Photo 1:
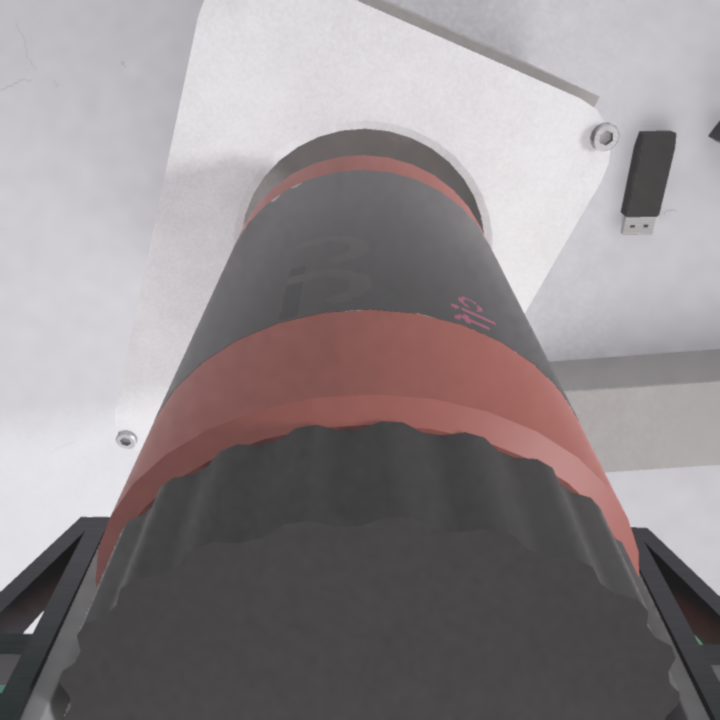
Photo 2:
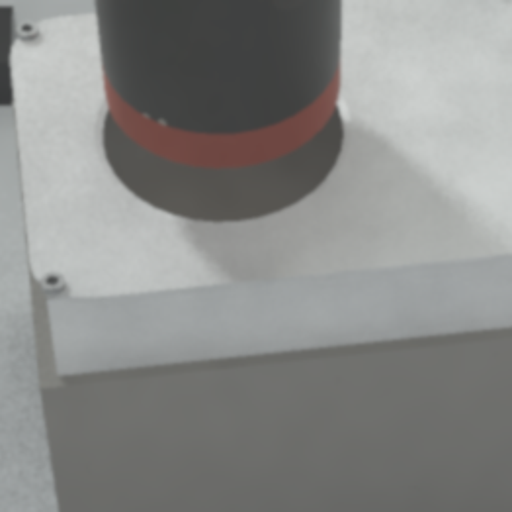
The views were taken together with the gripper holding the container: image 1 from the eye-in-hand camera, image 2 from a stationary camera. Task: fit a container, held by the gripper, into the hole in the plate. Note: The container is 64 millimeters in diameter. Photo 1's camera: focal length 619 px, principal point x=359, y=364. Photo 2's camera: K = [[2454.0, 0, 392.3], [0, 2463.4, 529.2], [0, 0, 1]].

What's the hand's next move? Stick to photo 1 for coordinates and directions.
It's lined up and straight, so guide it straight in.
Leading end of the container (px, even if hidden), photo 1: x=361, y=283
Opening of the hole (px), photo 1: x=363, y=257
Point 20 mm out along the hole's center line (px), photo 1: x=363, y=287
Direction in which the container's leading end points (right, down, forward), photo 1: [0.00, -0.53, 0.85]
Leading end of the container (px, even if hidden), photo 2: x=222, y=86
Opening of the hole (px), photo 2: x=223, y=129
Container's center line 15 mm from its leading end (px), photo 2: x=220, y=45
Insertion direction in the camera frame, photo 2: [-0.02, 0.57, 0.82]
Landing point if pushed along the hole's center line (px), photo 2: x=225, y=130
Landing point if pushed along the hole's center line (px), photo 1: x=361, y=258
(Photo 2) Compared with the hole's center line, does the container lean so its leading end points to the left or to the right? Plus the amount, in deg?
0°
